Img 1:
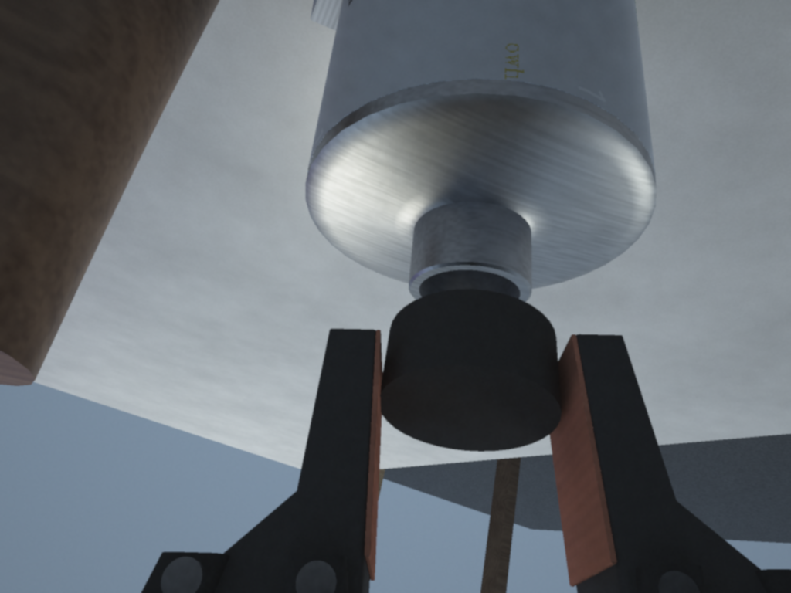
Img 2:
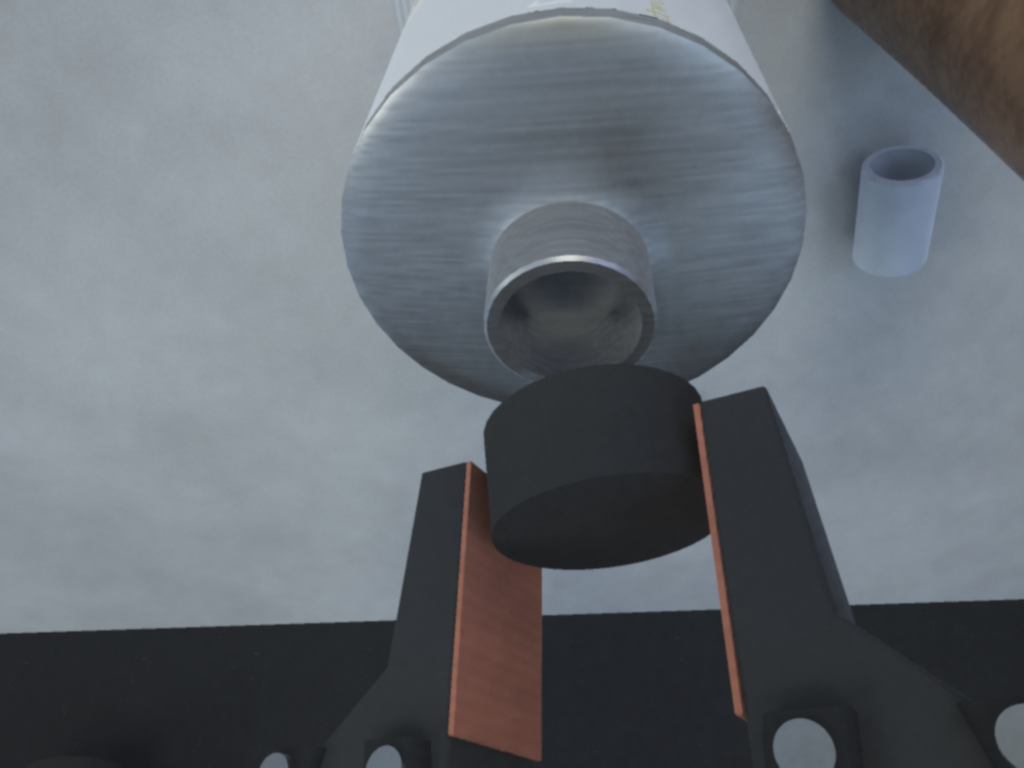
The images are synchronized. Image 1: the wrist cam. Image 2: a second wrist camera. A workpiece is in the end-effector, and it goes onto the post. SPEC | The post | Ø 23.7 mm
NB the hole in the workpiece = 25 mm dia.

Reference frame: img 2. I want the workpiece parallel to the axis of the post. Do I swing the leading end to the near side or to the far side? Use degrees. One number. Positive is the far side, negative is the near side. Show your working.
If it were straight, the workpiece would be seen about 49° from end-on
It's seen about 61° from end-on
Its back end leans 61 - 49 = 12° to the far side, so its leading end points to the near side
Answer: +12
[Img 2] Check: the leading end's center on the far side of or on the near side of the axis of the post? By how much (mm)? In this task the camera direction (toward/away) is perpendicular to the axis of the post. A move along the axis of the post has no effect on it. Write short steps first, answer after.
Img 2: leading end at (592, 426), post at (570, 329)
Img 1: leading end at (471, 340), post at (468, 293)
Let g be the gap along the axis, d the offset away from img 2's camera, and s the offset to the right in img 2
s ≈ 2.6 mm
In img 2 it looks 12.7 mm out along the axis: 0.65 g + 0.76 d - 0.01 s = 12.7
In img 1 it looks 8.1 mm out along the axis: 0.9 g - 0.38 d - 0.21 s = 8.1
Solving: g = 12.3 mm, d = 6.3 mm
Answer: 6.3 mm to the far side
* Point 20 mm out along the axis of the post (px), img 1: (464, 394)
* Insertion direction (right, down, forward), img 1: [0.10, -0.90, 0.42]
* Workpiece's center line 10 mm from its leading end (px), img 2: (604, 496)
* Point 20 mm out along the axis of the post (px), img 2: (572, 441)
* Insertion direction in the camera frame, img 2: [0.04, -0.71, 0.70]
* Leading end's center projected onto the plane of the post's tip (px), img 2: (589, 362)
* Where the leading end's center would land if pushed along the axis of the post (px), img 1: (474, 277)
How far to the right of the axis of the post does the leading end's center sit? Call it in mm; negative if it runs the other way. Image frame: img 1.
+0.8
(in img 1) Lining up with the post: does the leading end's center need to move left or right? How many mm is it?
0.8 mm left
